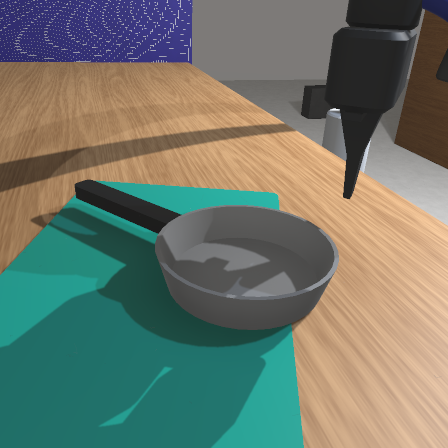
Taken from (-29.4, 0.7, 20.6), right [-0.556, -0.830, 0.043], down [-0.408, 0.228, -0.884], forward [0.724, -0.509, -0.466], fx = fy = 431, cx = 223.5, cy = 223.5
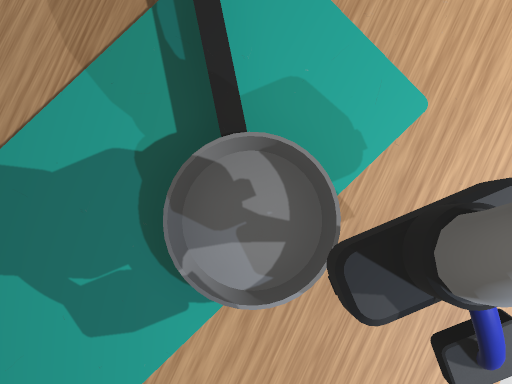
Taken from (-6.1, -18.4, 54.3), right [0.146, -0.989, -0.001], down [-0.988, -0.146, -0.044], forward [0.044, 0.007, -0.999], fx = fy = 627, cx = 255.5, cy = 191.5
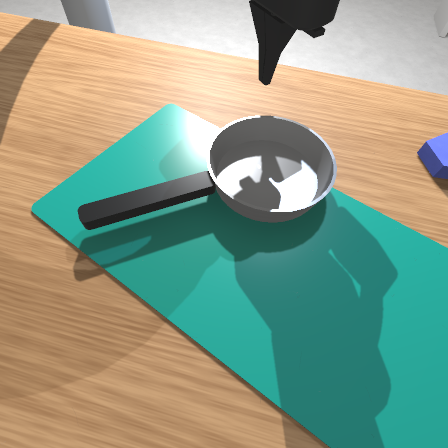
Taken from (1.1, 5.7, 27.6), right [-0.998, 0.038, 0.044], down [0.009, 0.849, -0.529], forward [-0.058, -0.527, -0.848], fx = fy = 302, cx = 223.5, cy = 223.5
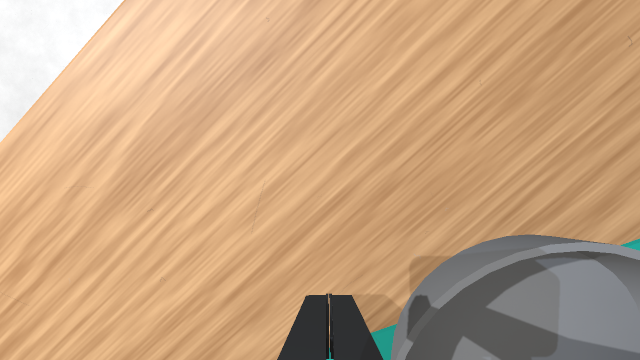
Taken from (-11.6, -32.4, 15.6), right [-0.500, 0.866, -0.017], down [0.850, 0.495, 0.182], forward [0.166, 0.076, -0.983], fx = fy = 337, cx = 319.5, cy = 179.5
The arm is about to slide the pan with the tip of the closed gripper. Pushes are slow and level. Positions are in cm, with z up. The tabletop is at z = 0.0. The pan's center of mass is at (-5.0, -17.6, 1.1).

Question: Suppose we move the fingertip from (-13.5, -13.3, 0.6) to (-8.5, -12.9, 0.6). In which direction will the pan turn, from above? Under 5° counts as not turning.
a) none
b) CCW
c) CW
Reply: c

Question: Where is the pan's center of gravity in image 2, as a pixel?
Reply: (249, 206)
